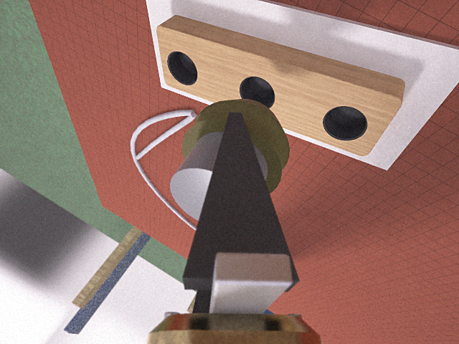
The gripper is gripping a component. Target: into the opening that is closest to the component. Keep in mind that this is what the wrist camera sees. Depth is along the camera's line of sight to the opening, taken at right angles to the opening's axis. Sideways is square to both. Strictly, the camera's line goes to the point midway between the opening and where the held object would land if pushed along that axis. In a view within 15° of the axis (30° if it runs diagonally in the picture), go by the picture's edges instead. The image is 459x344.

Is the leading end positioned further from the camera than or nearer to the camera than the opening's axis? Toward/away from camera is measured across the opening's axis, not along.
nearer
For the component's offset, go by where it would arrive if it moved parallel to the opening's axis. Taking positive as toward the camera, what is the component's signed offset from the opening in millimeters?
+13.0 mm
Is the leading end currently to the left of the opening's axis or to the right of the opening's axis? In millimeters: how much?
right, 7.4 mm
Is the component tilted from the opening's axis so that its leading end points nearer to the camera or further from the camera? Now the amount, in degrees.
further, 8°
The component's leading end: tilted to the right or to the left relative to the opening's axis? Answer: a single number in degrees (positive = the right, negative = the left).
-4
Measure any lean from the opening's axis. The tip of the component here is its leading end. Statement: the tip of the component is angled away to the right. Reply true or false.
false
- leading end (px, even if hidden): x=255, y=114
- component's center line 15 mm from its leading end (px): x=248, y=127
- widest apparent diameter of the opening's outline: 36 px
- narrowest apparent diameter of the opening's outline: 29 px
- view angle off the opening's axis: 40°
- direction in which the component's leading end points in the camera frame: [0.34, -0.67, 0.66]
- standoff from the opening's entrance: 31.6 mm
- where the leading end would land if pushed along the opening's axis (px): x=273, y=88
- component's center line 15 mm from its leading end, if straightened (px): x=245, y=128
